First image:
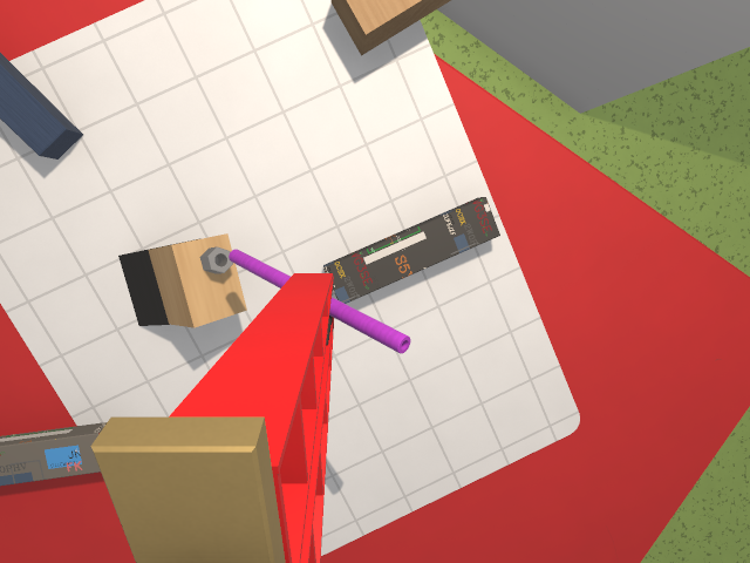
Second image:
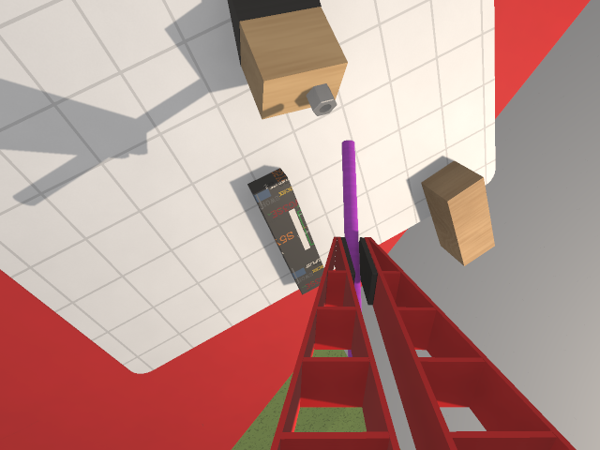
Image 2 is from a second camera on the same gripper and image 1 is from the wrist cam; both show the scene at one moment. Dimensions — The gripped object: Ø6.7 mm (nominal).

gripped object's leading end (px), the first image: (235, 255)
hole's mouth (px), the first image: (221, 260)
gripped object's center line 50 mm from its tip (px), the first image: (300, 290)
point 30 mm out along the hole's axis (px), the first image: (248, 257)
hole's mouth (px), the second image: (325, 108)
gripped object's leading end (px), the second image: (348, 143)
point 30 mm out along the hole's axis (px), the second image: (346, 156)
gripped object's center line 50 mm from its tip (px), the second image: (351, 238)
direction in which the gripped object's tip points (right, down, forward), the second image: [0.01, -0.96, 0.29]
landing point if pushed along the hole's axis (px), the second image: (329, 103)
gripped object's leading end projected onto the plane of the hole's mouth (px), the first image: (213, 258)
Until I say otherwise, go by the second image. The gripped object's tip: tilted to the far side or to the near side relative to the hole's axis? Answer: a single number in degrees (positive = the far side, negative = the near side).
7
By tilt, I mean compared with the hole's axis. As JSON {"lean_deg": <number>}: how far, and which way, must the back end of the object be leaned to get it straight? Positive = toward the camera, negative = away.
{"lean_deg": -7}
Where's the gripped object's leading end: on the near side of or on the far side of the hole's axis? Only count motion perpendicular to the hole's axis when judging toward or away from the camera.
near side
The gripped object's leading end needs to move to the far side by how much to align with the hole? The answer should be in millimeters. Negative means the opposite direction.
3
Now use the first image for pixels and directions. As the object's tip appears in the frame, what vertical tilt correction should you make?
Tip tilted down
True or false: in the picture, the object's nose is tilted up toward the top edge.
True
